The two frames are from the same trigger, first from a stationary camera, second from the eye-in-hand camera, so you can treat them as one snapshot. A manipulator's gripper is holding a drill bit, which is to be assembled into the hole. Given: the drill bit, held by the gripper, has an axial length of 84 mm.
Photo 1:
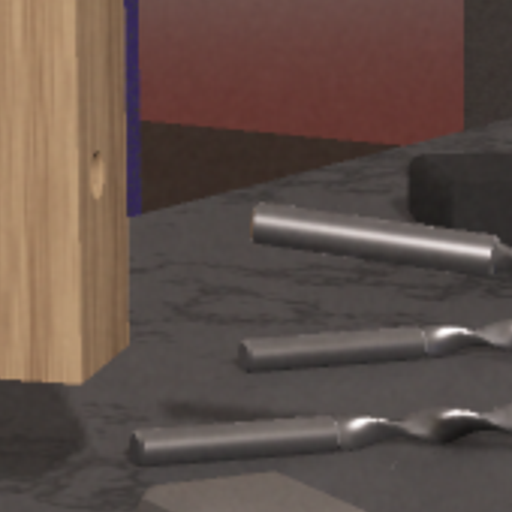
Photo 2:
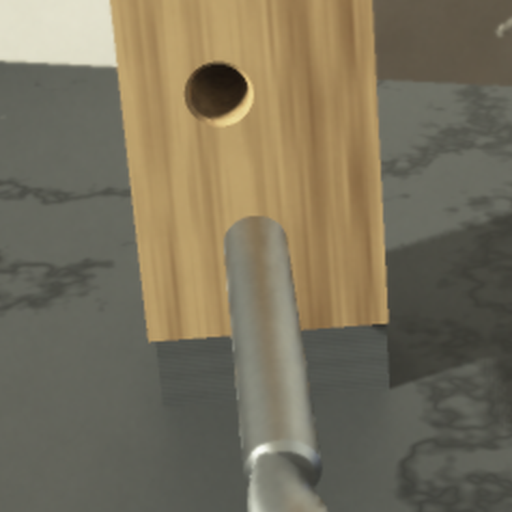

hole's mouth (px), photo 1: [97, 175]
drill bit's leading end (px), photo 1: [253, 222]
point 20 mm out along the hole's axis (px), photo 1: [219, 179]
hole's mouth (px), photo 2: [219, 94]
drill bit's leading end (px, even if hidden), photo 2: [255, 239]
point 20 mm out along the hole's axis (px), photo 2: [219, 161]
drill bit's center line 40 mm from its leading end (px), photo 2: [285, 492]
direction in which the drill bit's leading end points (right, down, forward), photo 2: [-0.07, -0.46, 0.88]
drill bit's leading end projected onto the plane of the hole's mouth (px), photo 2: [250, 149]
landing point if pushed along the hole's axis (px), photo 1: [103, 215]
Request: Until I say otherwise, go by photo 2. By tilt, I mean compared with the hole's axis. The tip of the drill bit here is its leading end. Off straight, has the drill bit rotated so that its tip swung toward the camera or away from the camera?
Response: Toward the camera
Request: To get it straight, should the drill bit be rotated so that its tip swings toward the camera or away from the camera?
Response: Away from the camera
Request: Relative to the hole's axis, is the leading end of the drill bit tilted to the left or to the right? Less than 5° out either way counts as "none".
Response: none
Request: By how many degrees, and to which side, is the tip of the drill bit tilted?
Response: 2° to the left
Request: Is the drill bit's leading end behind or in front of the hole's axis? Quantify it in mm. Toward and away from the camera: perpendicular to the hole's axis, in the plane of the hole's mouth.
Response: behind, 7.2 mm
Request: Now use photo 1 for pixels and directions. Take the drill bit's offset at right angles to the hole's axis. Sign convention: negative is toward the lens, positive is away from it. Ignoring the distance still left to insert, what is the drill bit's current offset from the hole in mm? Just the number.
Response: 4.5
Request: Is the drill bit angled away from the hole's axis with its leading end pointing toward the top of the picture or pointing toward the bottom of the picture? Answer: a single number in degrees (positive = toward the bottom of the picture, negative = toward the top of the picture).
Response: -6
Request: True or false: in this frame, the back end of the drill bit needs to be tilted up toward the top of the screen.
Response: True
